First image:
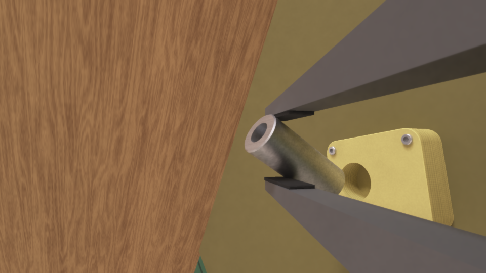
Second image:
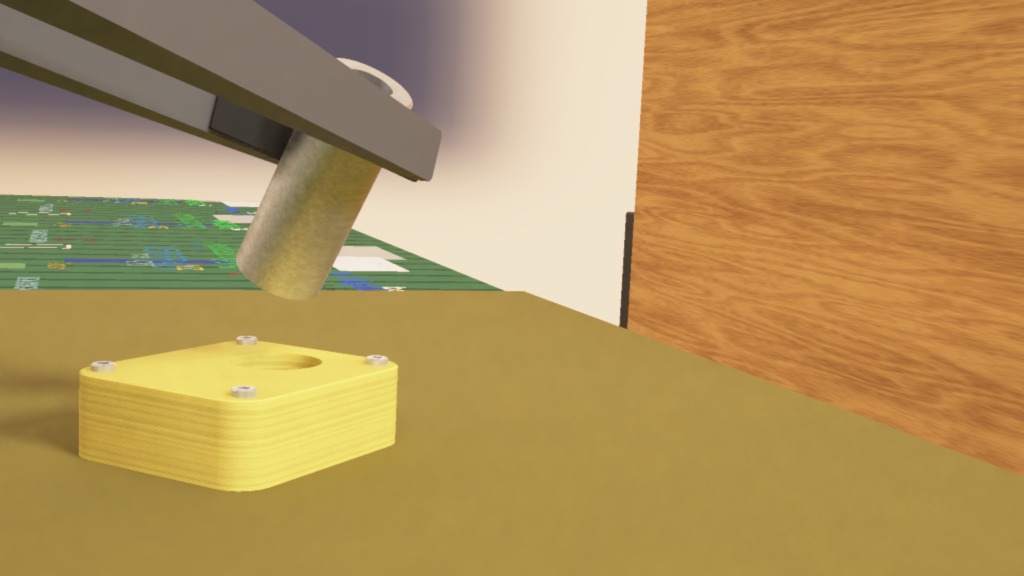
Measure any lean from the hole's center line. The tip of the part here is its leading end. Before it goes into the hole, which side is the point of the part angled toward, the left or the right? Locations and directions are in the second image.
It's angled toward the left.

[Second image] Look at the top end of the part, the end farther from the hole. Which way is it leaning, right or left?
Right

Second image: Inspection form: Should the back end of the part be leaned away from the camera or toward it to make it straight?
The back end should be leaned 23° away from the camera.
